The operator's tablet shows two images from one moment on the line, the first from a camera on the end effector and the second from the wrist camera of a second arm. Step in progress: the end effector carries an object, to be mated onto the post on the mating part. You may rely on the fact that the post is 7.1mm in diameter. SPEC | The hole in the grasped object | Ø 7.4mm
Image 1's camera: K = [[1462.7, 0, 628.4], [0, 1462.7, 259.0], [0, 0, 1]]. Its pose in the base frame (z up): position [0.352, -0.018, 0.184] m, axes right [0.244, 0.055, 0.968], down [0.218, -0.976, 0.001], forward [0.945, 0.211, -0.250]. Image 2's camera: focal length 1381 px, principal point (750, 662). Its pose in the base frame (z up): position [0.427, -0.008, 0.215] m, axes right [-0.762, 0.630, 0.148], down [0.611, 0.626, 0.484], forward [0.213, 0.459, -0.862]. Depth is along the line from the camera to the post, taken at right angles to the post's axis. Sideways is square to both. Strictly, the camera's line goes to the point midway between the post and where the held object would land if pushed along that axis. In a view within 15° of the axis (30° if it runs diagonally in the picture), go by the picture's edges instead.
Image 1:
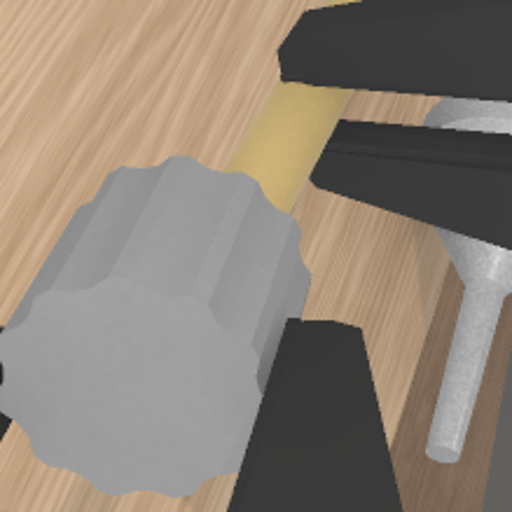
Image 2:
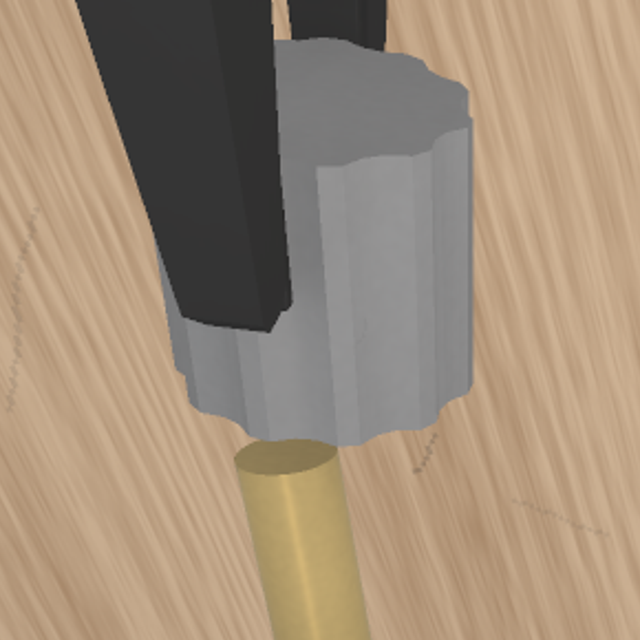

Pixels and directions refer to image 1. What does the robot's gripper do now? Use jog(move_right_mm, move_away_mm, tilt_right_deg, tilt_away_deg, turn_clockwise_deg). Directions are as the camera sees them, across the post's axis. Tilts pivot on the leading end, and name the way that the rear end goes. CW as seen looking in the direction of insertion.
jog(1.8, 4.0, -4, 12, 0)
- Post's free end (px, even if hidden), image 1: (222, 251)
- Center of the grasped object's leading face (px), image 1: (191, 261)
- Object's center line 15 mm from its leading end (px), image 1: (144, 367)
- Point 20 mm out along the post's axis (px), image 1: (131, 412)
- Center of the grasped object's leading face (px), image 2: (328, 365)
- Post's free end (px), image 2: (286, 453)
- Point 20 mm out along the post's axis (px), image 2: (228, 160)
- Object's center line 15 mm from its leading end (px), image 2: (311, 148)
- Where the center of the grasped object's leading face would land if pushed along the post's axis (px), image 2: (344, 457)
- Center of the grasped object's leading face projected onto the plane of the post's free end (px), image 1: (220, 212)

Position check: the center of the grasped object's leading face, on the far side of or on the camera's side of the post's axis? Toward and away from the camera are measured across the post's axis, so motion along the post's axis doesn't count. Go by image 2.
Camera's side
